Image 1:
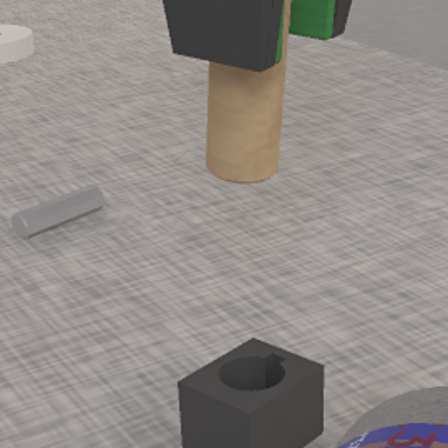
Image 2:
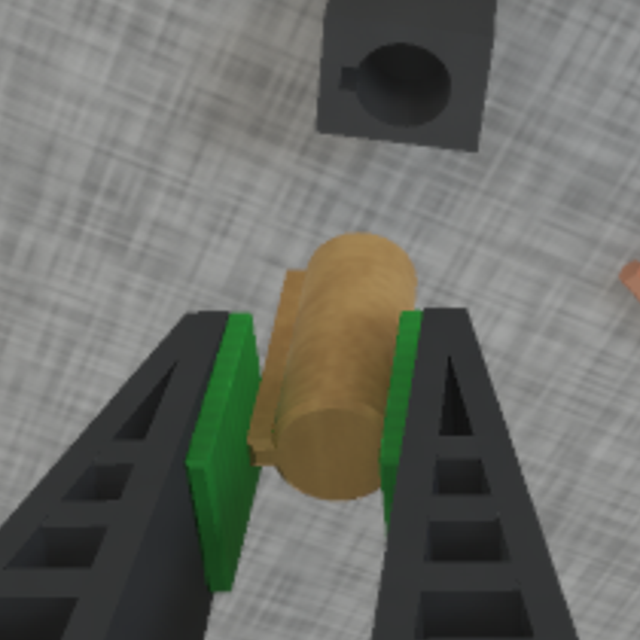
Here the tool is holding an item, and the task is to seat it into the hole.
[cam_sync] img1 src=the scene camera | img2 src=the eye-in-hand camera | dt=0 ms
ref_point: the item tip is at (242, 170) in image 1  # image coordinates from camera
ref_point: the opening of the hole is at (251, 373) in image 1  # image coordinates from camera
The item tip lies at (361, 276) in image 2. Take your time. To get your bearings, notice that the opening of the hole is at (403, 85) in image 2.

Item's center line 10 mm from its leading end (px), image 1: (244, 118)
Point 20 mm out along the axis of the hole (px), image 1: (249, 285)
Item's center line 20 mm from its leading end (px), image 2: (347, 370)
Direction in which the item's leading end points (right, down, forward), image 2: [-0.03, -0.50, 0.86]
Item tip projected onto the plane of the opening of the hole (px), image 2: (389, 99)
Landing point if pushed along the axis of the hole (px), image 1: (247, 366)
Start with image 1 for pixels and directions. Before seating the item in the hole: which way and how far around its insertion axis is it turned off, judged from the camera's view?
counterclockwise 10°
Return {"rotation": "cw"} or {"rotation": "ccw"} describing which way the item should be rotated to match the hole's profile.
{"rotation": "cw"}
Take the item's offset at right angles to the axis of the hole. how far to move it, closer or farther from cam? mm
closer, 3 mm
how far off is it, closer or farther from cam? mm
farther, 3 mm
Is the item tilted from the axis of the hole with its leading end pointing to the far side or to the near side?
Far side
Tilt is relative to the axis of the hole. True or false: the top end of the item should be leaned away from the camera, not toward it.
True
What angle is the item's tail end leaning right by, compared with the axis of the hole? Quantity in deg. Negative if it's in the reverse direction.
4
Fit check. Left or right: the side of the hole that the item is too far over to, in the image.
Left
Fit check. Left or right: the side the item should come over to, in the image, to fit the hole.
Right
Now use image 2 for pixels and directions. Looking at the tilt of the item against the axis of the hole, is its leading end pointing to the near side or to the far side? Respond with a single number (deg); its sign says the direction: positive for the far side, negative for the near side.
6
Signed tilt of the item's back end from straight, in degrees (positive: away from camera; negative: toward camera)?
-6°
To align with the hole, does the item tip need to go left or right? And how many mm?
Right, 2 mm
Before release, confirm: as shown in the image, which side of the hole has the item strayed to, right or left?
Left
